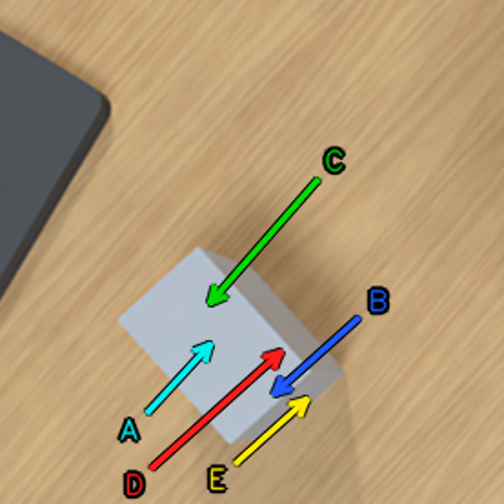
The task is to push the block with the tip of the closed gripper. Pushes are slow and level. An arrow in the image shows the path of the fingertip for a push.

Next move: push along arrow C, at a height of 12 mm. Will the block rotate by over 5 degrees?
Yes
